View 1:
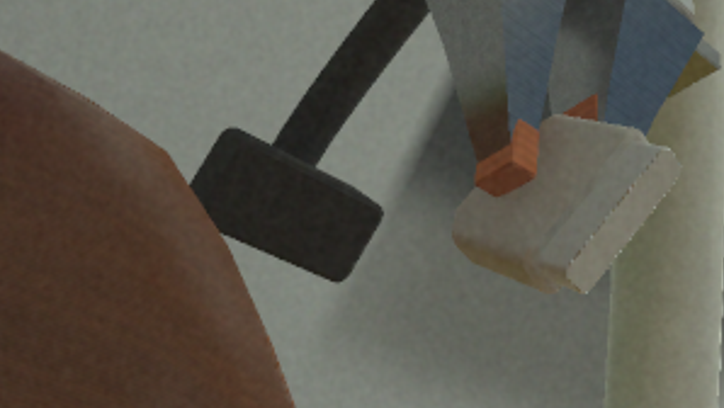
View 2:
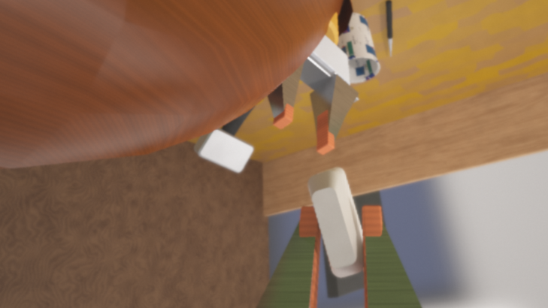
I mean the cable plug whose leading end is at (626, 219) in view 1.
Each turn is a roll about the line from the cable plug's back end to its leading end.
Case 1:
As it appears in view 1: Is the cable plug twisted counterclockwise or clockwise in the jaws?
Clockwise
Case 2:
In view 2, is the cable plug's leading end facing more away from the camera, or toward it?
Away
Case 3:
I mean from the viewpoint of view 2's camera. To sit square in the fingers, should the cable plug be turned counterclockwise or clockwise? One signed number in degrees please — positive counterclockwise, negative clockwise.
-16
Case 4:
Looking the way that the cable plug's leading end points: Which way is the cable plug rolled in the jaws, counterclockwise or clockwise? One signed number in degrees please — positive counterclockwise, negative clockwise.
16
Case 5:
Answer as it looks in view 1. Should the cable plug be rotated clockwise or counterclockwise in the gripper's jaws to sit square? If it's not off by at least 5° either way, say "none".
Counterclockwise
